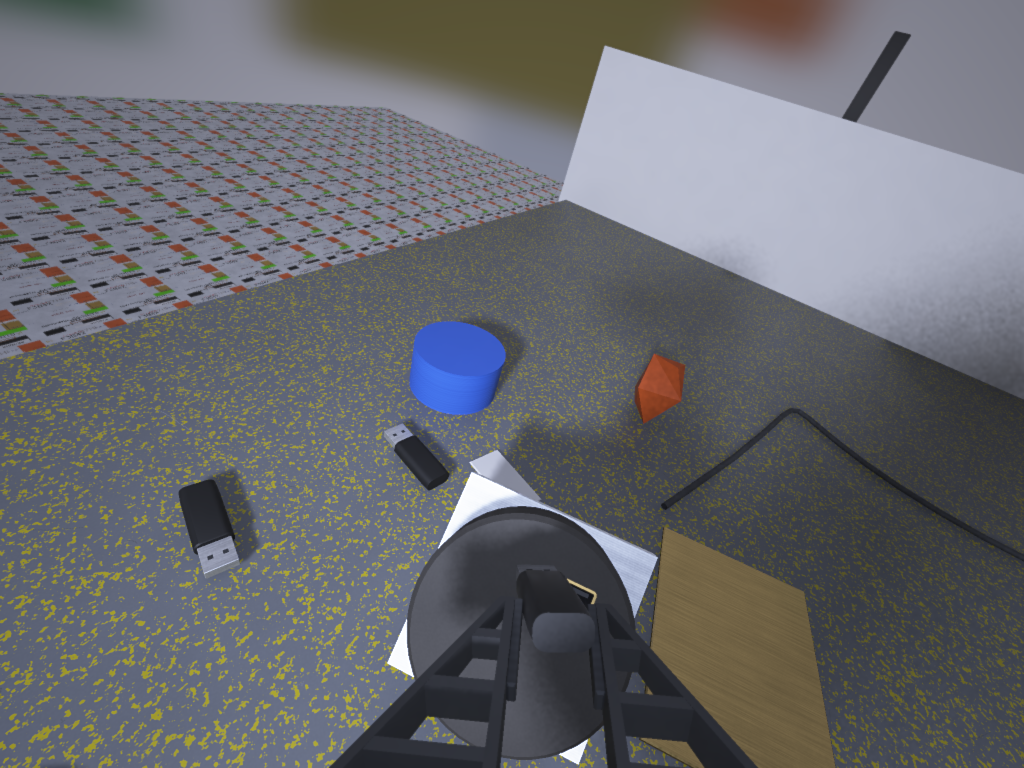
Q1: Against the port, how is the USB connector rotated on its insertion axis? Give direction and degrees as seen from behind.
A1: Anticlockwise 21°
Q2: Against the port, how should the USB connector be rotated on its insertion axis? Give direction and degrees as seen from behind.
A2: Clockwise 21°
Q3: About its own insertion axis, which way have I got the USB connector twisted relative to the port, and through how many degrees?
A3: Counterclockwise, through 21 degrees.
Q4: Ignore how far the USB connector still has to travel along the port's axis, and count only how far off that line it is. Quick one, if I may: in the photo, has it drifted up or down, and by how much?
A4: Up, 8.8 mm
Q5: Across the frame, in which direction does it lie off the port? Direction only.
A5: left
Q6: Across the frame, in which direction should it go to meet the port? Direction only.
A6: right
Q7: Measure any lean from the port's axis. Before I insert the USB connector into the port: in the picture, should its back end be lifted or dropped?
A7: Lifted
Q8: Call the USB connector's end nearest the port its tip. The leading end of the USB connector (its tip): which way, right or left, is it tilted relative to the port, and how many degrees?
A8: Left, 10°
